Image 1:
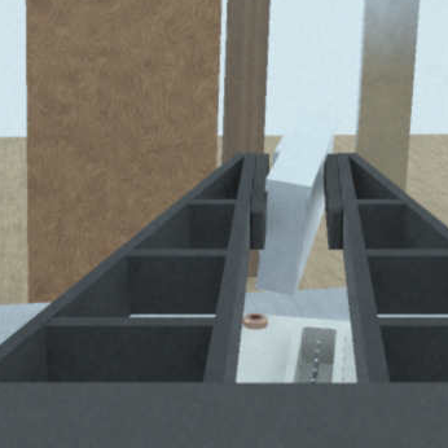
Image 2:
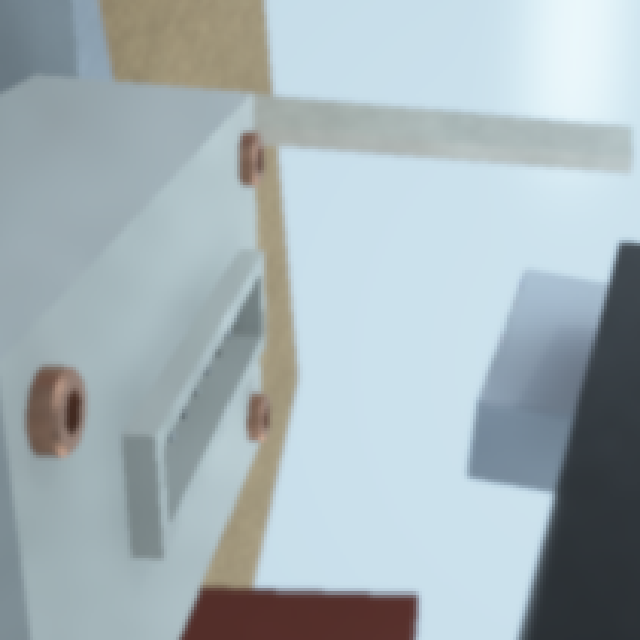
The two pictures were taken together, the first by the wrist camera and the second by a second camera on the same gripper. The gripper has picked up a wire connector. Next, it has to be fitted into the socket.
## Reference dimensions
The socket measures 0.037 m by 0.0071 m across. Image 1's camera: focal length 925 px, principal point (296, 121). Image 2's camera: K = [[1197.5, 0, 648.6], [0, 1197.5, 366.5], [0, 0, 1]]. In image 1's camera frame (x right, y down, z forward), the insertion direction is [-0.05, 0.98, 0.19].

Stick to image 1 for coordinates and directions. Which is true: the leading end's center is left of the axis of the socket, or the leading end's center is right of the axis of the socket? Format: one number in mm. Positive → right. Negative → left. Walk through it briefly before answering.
Leading end at (292, 246), socket at (314, 367)
Gap along the axis ≈ 24.5 mm
Pushed straight in, it lands at (286, 371)
Its miss has a component of 28.0 px left
Scale that way ≈ 5.31 px/mm
Offset = 28.0 / 5.31 = 5.3 mm
Answer: -5.3
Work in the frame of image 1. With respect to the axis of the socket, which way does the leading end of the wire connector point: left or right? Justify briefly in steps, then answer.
Leading end at (292, 246)
10 mm back along its center line: (299, 196)
If it were straight, that would be at (295, 194)
The difference has a component of 4.4 px right
At about 5.57 px/mm, that's 4.4 / 5.57 = 0.8 mm
Its rear end leans asin(0.8 / 10) = 5° that way, so its leading end points left
Answer: left
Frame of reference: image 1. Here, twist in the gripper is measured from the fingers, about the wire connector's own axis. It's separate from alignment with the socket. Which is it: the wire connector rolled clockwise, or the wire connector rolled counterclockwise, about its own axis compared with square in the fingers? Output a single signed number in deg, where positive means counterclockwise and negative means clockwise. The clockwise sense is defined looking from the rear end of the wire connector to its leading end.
-9
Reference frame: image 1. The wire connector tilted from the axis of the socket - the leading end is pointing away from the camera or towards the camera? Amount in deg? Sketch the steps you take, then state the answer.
If it were straight, the wire connector would be seen about 71° from end-on
It's seen about 64° from end-on
Its rear end leans 71 - 64 = 7° towards the camera, so its leading end points away from the camera
Answer: 7° away
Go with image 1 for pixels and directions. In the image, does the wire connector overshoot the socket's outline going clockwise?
Yes.
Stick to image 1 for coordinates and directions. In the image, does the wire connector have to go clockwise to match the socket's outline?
No.
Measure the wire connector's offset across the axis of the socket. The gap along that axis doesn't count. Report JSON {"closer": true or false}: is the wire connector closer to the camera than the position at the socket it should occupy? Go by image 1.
{"closer": true}
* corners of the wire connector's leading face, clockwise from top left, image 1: (290, 206), (323, 212), (294, 297), (254, 289)
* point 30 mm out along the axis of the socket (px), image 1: (323, 215)
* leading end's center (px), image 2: (499, 357)
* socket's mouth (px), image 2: (221, 381)
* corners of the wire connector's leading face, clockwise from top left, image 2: (525, 266), (514, 327), (463, 481), (476, 399)
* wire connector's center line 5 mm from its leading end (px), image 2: (554, 367)
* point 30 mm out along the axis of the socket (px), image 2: (556, 399)
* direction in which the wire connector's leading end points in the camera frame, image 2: [-0.98, -0.18, -0.07]
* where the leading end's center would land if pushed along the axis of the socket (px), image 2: (211, 340)
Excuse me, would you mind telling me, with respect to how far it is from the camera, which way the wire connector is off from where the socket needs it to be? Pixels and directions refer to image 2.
Too near the camera
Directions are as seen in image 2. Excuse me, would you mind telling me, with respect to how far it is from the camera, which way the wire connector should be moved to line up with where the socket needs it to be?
Farther from the camera
